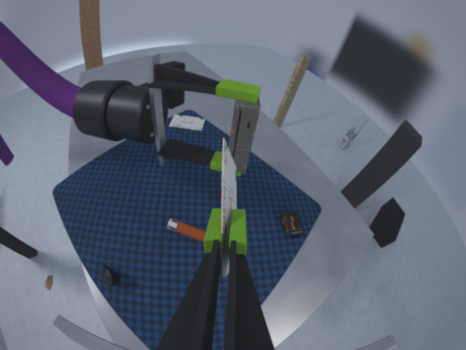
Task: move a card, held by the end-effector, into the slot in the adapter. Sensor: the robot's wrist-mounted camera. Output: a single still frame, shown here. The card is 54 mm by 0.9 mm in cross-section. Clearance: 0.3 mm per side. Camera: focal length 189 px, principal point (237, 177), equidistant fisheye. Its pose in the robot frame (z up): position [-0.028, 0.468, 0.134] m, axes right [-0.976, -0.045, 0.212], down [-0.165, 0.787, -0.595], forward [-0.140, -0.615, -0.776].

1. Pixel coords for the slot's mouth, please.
(236, 138)
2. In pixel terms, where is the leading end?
(230, 155)
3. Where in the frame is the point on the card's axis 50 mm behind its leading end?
(230, 220)
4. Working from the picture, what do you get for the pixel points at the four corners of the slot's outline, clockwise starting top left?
(239, 111), (241, 111), (233, 160), (231, 160)
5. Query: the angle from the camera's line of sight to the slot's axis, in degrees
35°
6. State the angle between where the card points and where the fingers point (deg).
51°
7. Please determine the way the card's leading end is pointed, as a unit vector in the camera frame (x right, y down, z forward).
[0.00, -0.95, 0.32]
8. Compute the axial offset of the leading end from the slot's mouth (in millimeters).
23 mm
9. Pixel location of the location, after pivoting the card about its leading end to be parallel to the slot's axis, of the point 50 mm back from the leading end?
(226, 209)
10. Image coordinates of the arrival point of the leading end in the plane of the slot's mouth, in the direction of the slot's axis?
(232, 138)
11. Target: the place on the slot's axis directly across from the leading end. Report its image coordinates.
(235, 154)
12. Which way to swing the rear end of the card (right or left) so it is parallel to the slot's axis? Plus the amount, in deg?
left, 3°
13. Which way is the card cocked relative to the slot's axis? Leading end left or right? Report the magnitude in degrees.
left, 3°
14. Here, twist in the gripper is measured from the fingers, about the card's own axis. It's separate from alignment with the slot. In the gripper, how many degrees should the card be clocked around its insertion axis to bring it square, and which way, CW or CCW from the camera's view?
8° CW
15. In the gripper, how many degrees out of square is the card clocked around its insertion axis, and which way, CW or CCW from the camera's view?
8° CCW
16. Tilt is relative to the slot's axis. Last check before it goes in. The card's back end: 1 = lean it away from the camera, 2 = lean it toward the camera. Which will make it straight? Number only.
2
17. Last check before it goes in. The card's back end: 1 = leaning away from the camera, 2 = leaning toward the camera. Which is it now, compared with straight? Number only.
1
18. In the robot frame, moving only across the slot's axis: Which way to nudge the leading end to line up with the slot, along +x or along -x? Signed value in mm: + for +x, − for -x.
-3
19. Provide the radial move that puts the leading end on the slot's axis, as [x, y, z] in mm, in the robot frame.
[-3.4, -0.1, 0.9]
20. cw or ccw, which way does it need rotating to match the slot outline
cw
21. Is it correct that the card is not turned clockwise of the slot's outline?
Yes
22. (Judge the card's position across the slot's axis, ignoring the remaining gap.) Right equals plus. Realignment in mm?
4 mm
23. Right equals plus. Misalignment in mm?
-4 mm
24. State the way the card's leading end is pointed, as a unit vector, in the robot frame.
[0.12, -0.94, 0.32]
